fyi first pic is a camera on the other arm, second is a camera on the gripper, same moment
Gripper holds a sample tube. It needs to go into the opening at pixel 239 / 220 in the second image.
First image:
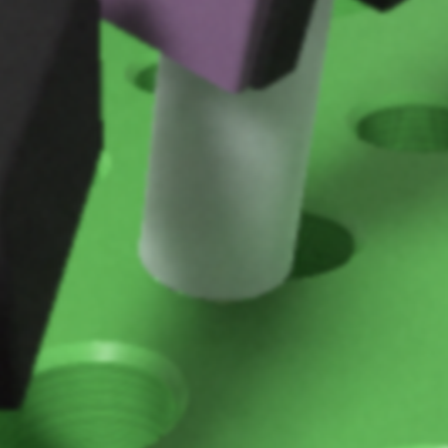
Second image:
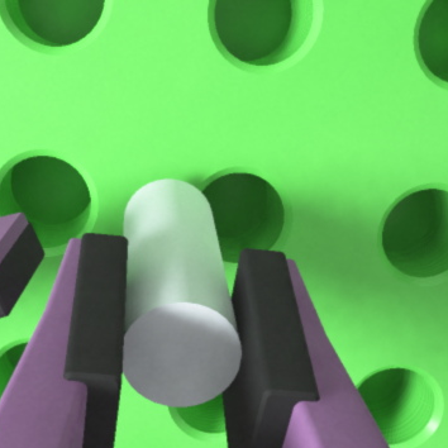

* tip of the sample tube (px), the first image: [215, 261]
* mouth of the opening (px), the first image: [280, 235]
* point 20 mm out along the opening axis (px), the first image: [278, 94]
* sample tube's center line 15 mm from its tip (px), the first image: [229, 154]
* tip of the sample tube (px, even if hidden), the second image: [167, 219]
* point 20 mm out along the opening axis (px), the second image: [253, 243]
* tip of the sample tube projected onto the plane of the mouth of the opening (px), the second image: [166, 215]
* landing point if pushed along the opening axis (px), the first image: [216, 290]

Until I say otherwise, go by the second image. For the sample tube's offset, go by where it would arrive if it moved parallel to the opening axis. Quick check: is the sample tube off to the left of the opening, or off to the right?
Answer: It's off to the left.

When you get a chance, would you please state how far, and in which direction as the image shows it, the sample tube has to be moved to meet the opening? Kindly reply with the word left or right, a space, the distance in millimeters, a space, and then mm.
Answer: right 15 mm

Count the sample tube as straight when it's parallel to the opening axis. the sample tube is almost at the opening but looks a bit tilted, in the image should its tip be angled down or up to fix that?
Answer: its tip should be angled down.

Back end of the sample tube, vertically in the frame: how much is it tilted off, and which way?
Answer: 9°, down

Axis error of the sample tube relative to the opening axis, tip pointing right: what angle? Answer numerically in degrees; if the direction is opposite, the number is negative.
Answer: 1

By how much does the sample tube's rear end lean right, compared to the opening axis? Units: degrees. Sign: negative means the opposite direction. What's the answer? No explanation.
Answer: -1

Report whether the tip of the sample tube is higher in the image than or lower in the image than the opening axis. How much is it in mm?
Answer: 1 mm higher

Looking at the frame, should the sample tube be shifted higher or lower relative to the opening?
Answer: Lower

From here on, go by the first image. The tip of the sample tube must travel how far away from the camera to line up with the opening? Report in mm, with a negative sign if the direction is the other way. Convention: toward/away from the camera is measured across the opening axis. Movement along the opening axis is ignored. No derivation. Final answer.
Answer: 13
